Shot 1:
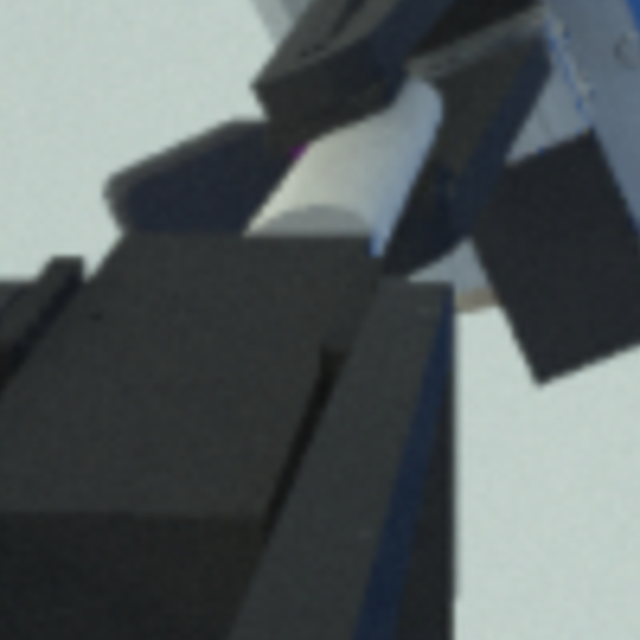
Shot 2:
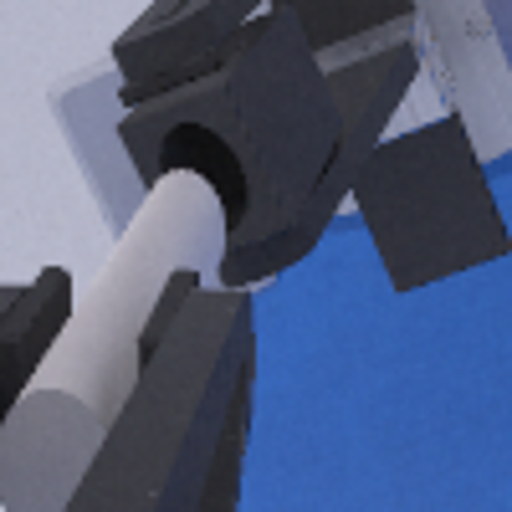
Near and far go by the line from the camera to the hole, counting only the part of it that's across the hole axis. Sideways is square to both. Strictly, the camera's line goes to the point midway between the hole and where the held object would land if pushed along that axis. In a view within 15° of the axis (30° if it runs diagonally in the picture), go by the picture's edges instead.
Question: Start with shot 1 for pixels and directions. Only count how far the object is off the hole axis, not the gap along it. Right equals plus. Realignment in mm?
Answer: -1.4 mm

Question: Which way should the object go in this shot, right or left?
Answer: It should go left.

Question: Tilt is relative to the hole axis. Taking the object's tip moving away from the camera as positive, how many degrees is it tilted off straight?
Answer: -3°

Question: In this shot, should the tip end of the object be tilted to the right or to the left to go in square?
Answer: It should be tilted to the right.

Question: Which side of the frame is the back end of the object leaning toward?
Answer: Right

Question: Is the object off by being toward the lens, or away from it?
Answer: Toward the lens, 1.0 mm.

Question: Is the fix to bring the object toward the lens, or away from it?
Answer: Away from the lens, 1.0 mm.

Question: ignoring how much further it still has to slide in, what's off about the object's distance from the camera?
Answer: it's too close
